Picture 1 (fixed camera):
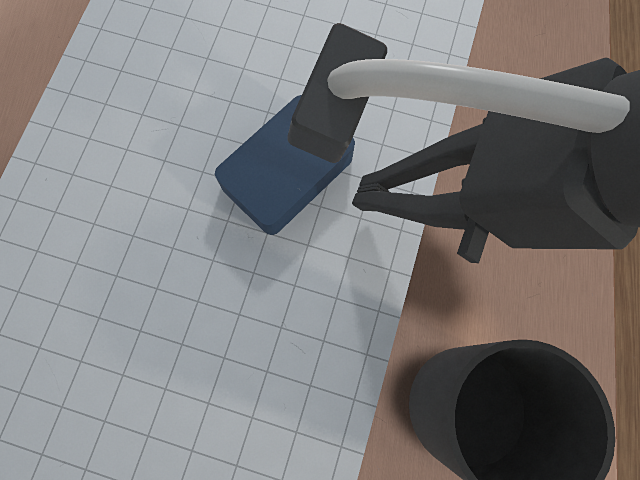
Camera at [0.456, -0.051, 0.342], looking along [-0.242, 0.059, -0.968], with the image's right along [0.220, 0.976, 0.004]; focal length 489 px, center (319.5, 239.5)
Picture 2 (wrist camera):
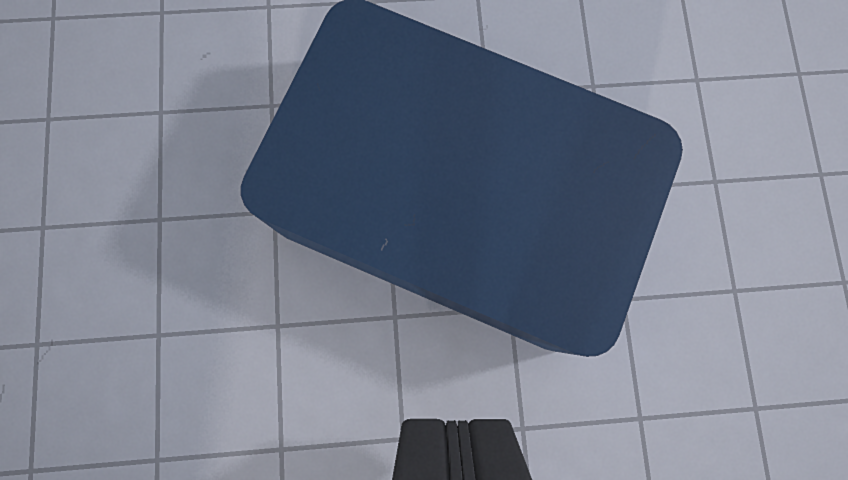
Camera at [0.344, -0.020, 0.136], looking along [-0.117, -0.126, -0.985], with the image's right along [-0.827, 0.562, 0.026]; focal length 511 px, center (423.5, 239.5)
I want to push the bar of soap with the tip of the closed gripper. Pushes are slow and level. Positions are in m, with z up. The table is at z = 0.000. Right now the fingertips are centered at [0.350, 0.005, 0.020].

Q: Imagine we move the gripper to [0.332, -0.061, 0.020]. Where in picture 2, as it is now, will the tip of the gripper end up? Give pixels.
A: [356, 152]

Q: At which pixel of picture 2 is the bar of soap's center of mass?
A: [460, 183]

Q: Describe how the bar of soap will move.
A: It slides, and turns clockwise by about 25° (seen from above).
